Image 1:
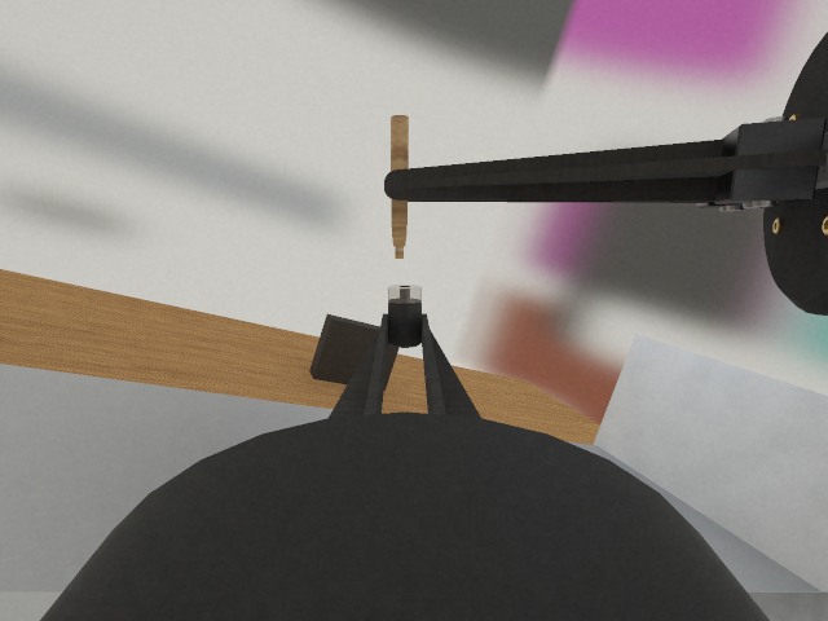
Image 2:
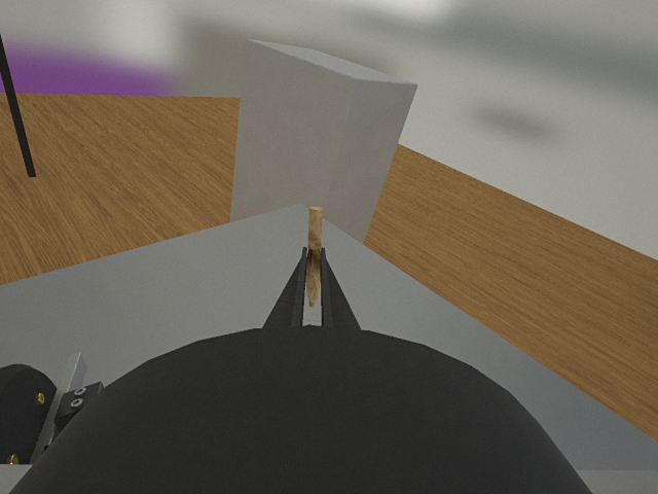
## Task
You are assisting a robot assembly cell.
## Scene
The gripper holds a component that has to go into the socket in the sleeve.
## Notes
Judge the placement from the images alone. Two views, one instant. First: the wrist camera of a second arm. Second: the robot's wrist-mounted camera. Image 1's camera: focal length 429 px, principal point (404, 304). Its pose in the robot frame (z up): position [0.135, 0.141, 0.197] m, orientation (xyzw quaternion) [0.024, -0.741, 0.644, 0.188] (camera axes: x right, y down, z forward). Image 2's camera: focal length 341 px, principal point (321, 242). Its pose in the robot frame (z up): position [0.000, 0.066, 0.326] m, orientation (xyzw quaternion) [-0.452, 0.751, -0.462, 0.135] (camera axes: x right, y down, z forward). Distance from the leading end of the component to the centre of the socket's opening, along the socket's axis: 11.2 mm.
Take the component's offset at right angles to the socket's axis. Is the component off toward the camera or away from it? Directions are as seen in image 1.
away
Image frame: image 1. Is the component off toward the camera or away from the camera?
away from the camera
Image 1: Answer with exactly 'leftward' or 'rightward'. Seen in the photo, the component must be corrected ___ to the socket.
rightward
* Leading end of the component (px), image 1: (399, 258)
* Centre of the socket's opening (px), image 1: (404, 286)
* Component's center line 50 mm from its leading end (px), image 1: (399, 128)
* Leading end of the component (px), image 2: (312, 305)
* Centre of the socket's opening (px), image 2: (309, 326)
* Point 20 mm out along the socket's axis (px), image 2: (310, 293)
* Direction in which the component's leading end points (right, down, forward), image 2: [-0.05, 0.95, 0.31]
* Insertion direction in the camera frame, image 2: [-0.03, 0.95, 0.31]
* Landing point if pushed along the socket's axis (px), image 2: (311, 323)
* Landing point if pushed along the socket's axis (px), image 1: (399, 285)
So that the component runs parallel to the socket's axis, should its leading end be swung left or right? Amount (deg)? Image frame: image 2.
Right, 1°
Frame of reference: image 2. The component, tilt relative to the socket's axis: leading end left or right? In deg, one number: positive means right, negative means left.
-1
